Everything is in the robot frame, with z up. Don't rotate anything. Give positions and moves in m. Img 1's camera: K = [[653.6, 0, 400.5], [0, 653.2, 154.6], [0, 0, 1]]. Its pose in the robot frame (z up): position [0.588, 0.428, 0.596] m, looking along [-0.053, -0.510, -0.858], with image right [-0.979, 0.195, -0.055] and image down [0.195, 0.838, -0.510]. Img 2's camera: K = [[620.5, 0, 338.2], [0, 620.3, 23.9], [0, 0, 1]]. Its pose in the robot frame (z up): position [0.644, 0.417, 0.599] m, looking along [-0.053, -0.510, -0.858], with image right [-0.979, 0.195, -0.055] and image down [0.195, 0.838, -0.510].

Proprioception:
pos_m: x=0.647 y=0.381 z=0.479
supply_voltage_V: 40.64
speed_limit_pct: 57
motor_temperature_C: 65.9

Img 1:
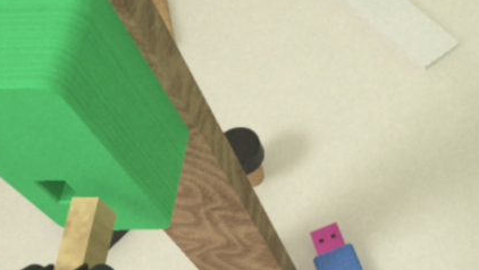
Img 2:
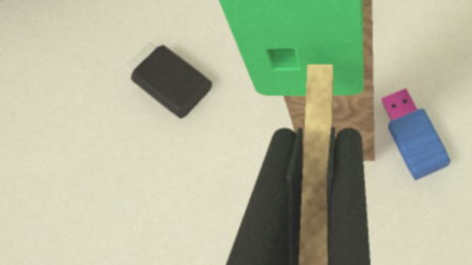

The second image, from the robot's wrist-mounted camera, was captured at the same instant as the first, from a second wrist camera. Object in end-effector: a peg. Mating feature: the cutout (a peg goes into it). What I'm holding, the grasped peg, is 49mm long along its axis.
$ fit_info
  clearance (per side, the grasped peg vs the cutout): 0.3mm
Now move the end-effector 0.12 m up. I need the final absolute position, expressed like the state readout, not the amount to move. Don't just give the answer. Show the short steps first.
Now at x=0.647 y=0.381 z=0.479
Move by x=0.000 y=0.000 z=0.120
x: 0.647 + 0.000 = 0.647
y: 0.381 + 0.000 = 0.381
z: 0.479 + 0.120 = 0.599
So: x=0.647 y=0.381 z=0.599
